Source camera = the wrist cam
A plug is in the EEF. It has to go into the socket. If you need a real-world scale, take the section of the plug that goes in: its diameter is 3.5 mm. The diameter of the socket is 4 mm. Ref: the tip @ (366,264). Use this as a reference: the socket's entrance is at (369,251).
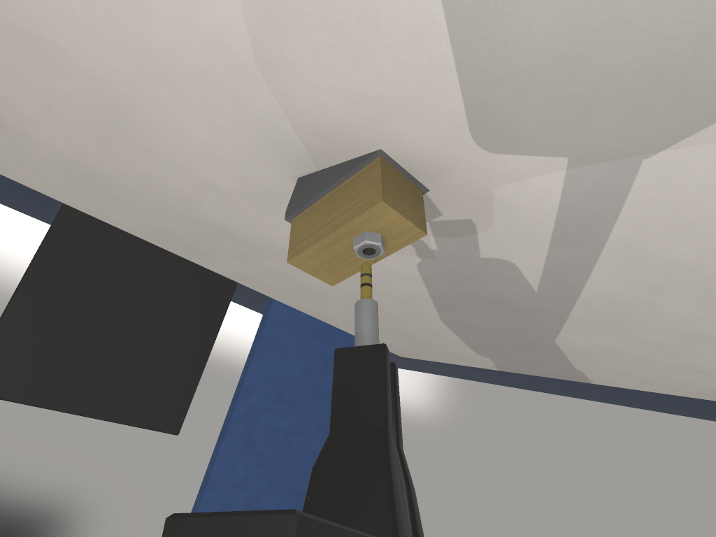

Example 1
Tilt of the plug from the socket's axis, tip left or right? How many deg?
0°

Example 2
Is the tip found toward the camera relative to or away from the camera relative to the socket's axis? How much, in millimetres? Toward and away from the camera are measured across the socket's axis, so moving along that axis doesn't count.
Away, 3.8 mm

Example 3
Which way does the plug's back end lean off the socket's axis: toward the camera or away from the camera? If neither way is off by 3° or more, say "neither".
neither
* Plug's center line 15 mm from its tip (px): (366,307)
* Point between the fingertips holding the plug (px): (367,359)
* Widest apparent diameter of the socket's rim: 13 px
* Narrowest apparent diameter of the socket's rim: 8 px
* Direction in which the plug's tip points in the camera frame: [0.00, -0.82, 0.57]
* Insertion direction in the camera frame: [0.00, -0.82, 0.57]
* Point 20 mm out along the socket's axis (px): (370,309)
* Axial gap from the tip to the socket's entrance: 2.2 mm
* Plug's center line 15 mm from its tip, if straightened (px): (366,307)
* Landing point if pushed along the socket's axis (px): (365,258)
